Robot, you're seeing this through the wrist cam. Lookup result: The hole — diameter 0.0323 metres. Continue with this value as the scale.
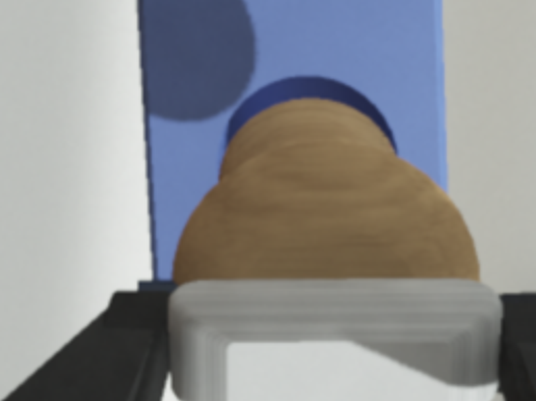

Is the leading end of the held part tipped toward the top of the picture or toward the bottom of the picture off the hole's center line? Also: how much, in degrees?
up, 10°
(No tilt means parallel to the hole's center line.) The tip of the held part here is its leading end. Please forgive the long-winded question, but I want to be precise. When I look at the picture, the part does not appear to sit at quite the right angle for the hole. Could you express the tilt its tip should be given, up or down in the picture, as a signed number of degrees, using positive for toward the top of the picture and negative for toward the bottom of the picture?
-10°
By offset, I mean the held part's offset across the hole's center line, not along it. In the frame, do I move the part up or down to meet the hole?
down
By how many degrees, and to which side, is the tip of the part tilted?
3° to the left
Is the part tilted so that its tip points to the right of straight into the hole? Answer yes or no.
no
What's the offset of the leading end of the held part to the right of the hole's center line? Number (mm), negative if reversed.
0
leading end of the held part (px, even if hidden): (308, 181)
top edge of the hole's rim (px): (307, 75)
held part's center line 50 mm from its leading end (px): (333, 342)
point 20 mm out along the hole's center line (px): (306, 190)
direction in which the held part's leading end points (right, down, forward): [0.01, -0.27, 0.96]
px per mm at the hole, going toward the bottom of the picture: 5.5
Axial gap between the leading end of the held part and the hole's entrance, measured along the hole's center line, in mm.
Unclear from nearly end-on: probably 7 to 30 mm. A look from the side would settle it.
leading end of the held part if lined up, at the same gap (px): (306, 198)
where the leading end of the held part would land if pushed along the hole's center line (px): (308, 150)
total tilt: 10°
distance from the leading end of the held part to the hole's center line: 3 mm
